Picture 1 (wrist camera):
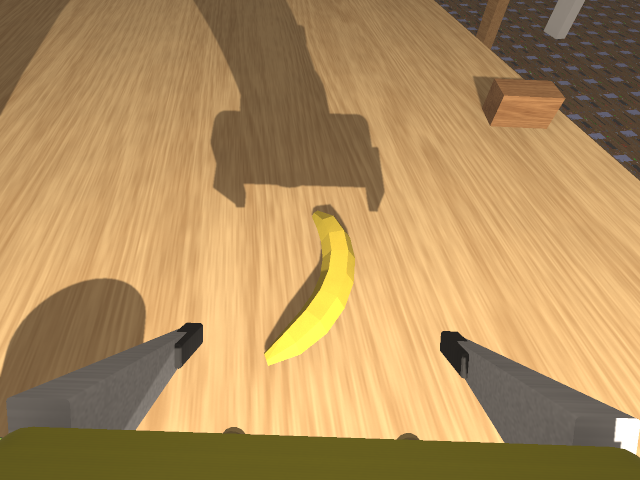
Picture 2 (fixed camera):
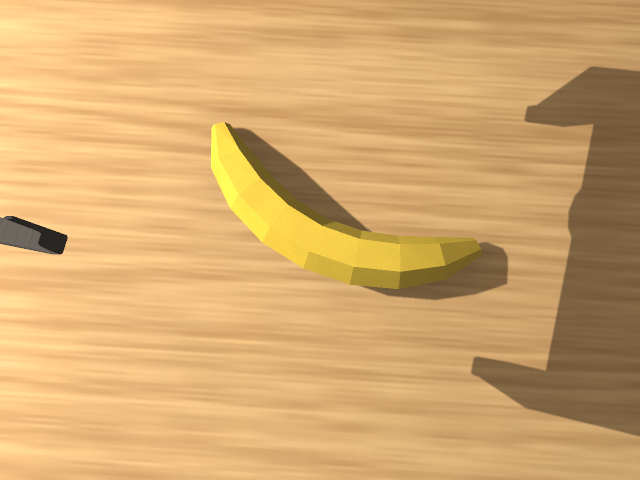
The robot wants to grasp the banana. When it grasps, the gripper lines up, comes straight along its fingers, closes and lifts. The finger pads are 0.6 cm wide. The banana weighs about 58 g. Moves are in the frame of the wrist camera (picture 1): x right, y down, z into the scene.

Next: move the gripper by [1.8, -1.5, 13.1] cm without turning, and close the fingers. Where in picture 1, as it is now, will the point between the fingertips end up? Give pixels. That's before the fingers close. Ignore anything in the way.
[342, 271]

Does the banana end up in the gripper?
Yes

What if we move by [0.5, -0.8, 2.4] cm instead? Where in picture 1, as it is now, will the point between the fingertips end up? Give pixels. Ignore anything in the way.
[330, 306]
